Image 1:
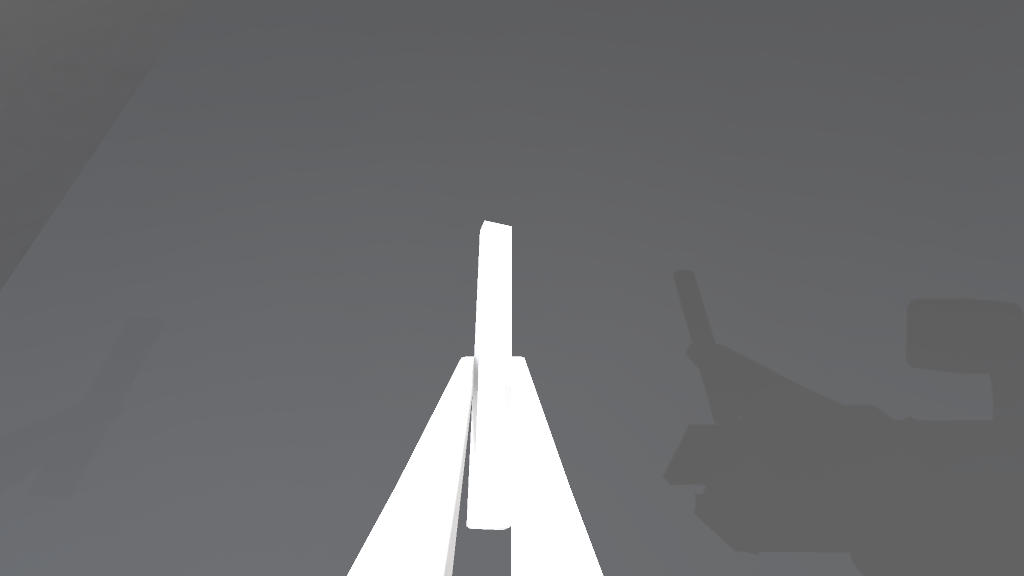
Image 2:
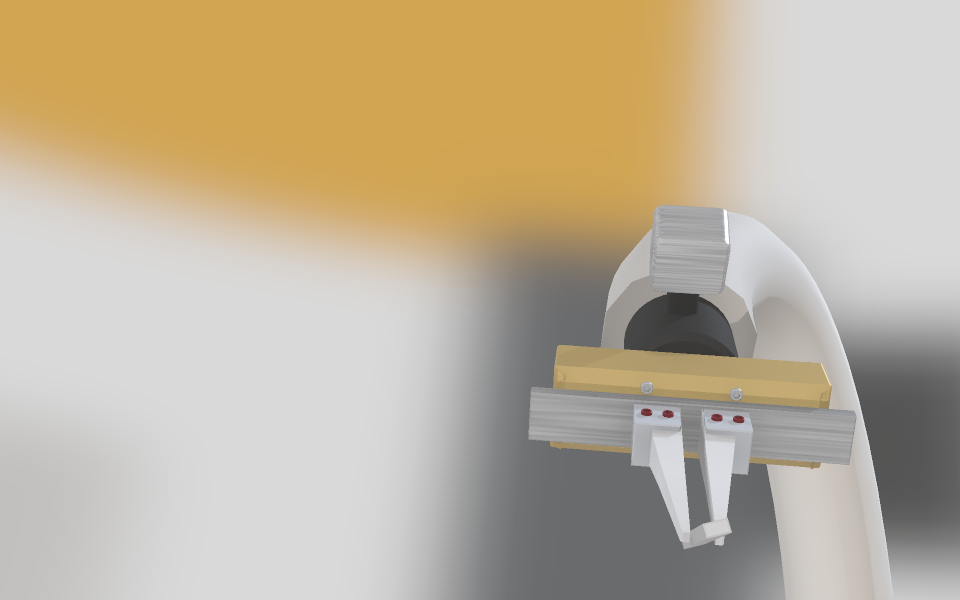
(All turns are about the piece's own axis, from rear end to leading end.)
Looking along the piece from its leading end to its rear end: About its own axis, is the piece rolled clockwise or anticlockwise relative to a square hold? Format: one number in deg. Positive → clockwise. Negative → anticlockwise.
-19
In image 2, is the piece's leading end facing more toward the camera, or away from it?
toward
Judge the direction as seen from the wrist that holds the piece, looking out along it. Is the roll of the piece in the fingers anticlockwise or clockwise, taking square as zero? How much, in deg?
clockwise, 19°
